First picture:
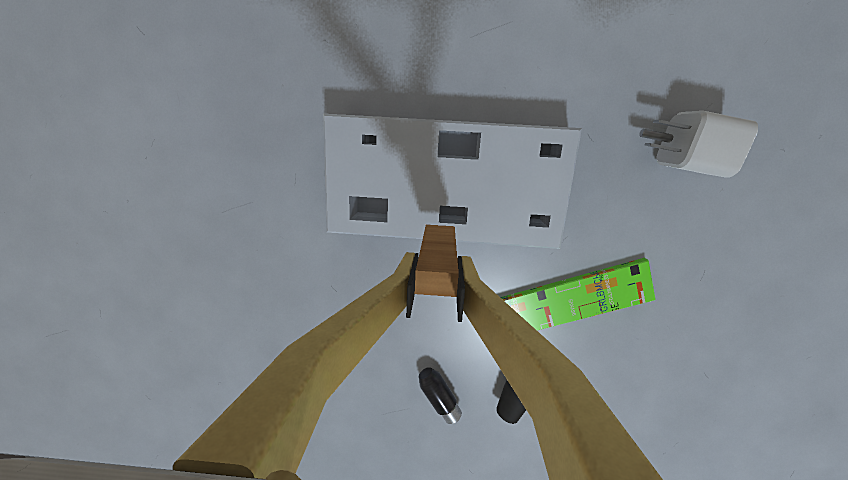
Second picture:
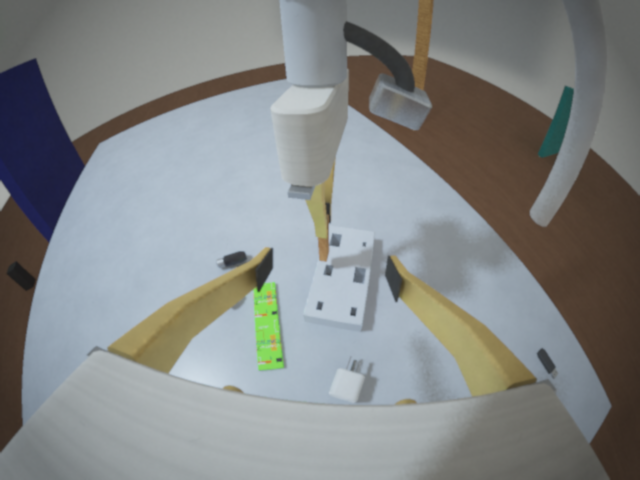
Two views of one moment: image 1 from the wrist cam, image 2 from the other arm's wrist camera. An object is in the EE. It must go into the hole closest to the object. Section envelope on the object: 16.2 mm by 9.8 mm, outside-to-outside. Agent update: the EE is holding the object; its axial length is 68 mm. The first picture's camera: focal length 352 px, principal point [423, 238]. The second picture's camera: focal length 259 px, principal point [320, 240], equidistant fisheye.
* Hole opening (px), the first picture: [453, 215]
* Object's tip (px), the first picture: [439, 233]
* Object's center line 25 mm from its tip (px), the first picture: [438, 247]
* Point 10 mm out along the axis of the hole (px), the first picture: [453, 219]
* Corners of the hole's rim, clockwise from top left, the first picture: [439, 205], [468, 207], [466, 224], [438, 222]
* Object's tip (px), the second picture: [324, 256]
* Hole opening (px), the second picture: [328, 270]
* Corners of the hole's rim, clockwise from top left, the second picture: [325, 264], [333, 265], [331, 276], [323, 275]
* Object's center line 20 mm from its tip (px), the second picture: [323, 246]
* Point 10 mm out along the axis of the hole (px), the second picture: [328, 266]
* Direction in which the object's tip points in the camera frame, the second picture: [0.04, 0.63, 0.77]
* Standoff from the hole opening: 19 mm
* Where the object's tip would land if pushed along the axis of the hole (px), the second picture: [324, 264]
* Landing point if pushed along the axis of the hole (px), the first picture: [440, 224]
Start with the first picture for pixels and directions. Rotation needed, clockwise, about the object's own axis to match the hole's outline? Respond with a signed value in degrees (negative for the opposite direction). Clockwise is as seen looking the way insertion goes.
0
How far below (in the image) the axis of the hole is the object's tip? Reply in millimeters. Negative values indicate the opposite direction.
6
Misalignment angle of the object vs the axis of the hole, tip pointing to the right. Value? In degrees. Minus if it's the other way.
0
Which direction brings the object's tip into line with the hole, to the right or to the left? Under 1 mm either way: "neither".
Right
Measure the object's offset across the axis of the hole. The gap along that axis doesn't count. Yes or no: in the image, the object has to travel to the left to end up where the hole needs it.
No
